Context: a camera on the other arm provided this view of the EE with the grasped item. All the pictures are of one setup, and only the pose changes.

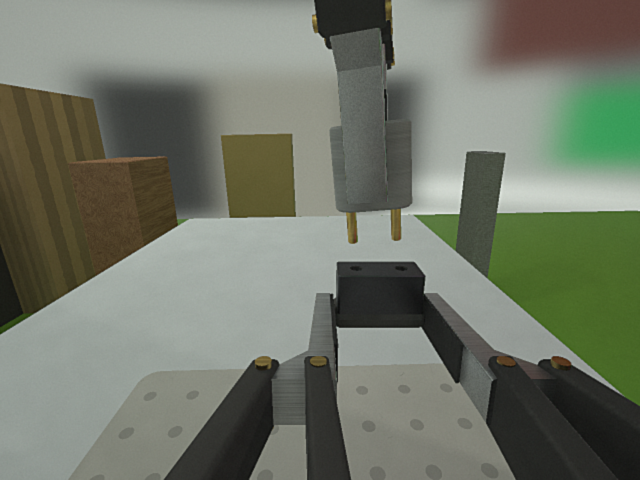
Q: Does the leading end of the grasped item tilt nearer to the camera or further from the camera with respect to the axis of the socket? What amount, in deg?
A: Further, 1 degree

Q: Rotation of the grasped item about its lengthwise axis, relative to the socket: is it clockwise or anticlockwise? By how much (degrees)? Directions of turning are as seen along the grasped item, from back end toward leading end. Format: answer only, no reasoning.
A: Clockwise, 5 degrees
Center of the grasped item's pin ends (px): x=374, y=241

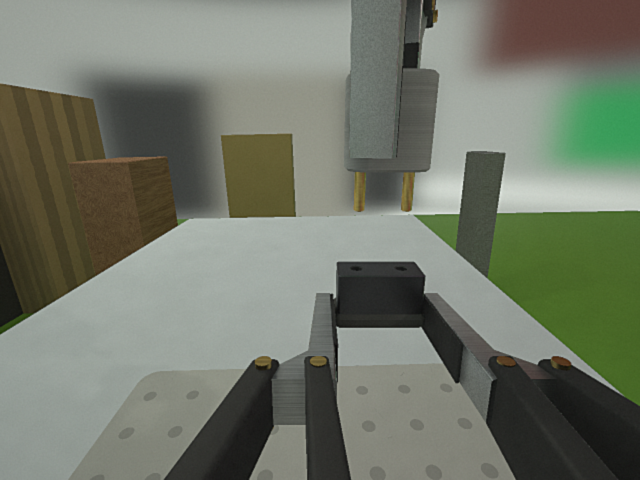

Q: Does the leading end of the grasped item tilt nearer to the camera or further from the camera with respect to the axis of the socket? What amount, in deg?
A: 0 degrees

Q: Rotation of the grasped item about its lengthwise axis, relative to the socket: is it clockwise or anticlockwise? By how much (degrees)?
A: 0 degrees
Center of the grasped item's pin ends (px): x=382, y=210

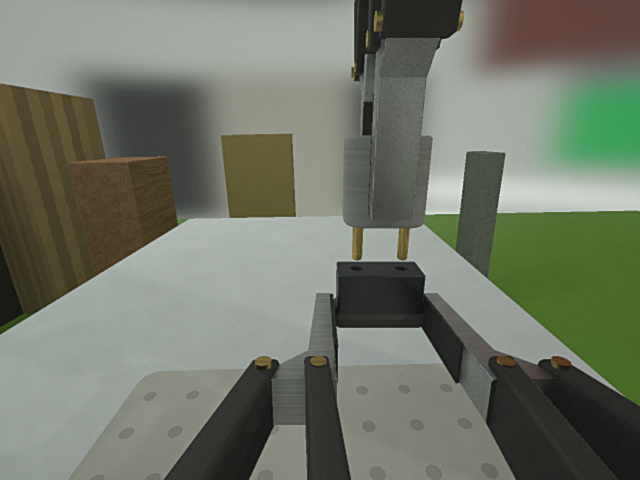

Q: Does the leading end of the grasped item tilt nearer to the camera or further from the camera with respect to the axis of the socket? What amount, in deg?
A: 0 degrees

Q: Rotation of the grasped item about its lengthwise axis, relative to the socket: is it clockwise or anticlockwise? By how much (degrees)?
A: 0 degrees
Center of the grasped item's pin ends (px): x=379, y=258

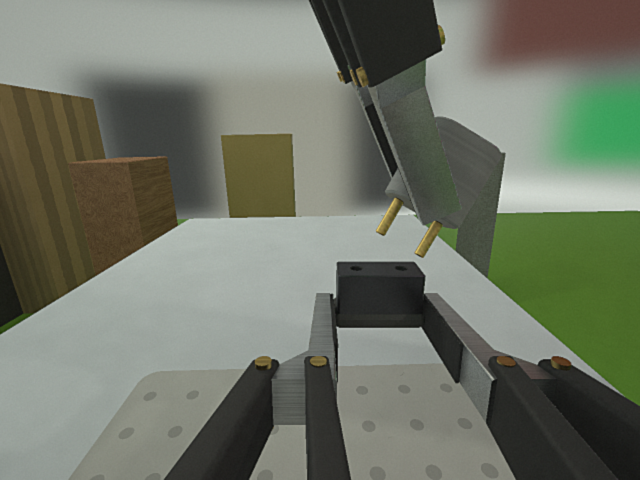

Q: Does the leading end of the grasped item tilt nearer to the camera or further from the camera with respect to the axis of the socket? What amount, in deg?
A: Nearer, 18 degrees

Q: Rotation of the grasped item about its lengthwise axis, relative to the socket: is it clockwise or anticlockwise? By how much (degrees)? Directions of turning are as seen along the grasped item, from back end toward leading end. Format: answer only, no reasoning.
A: Clockwise, 1 degree
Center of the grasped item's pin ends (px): x=399, y=245

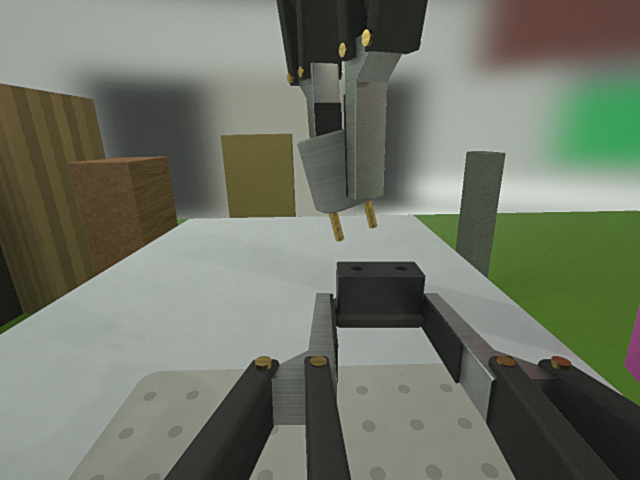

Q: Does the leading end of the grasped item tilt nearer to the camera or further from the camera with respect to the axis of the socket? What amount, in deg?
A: Further, 3 degrees

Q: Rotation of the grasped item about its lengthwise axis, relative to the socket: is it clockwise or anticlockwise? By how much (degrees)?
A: Anticlockwise, 22 degrees
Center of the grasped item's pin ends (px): x=357, y=233

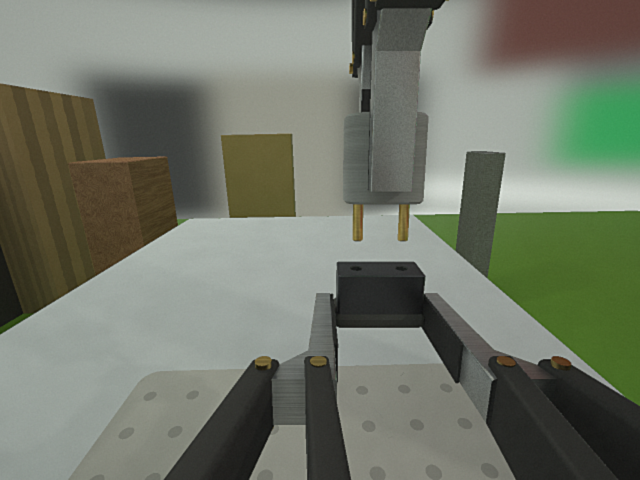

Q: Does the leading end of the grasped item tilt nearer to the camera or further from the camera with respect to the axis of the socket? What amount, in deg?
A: Nearer, 5 degrees

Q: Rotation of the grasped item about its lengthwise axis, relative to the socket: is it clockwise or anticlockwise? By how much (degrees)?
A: Clockwise, 2 degrees
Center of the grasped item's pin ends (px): x=380, y=240

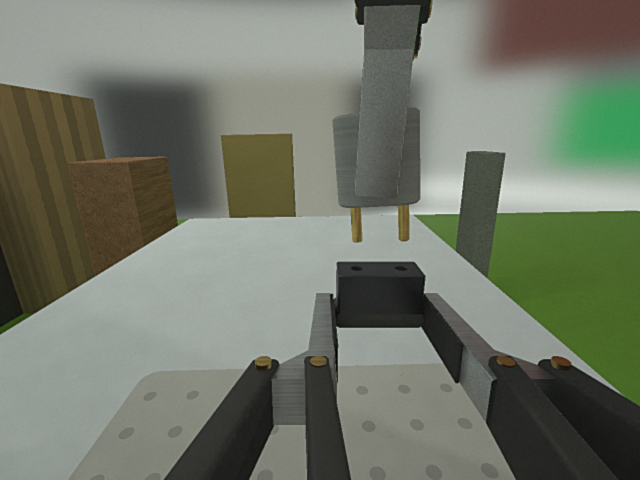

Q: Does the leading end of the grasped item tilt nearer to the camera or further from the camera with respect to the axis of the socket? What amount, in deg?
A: Nearer, 1 degree

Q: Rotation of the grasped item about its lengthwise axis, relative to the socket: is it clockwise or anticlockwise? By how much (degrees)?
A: Clockwise, 12 degrees
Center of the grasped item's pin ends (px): x=380, y=241

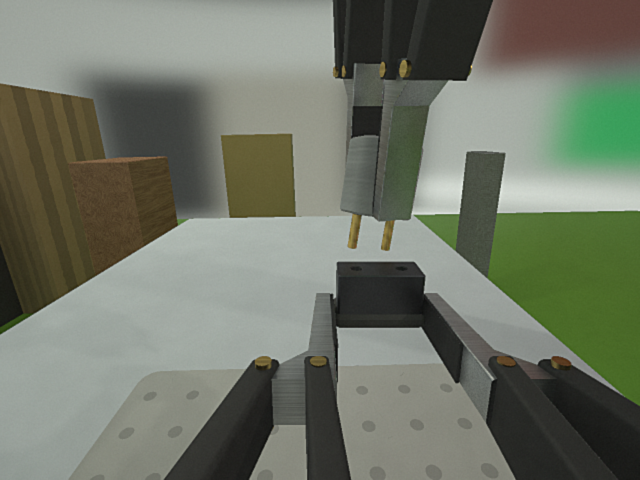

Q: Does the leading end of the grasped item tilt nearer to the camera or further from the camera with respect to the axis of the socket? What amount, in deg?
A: Nearer, 10 degrees

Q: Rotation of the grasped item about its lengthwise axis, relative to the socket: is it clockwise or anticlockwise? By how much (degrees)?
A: Anticlockwise, 24 degrees
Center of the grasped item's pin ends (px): x=368, y=249
